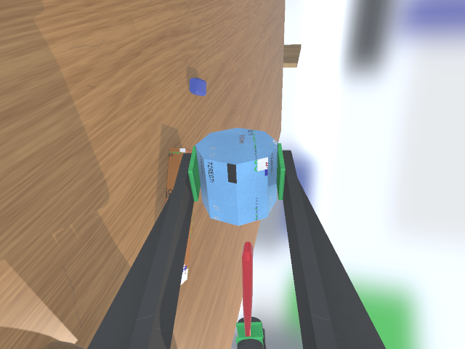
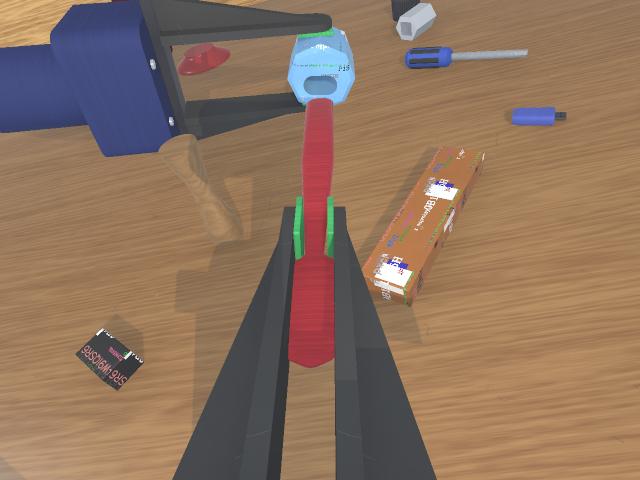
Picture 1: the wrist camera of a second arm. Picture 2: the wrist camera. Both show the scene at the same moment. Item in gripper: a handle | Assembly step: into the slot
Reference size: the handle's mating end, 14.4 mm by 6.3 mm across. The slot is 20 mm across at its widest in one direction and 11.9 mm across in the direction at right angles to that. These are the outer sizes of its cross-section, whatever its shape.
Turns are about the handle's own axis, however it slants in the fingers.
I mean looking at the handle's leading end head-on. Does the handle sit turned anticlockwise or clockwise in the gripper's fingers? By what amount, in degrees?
5° clockwise
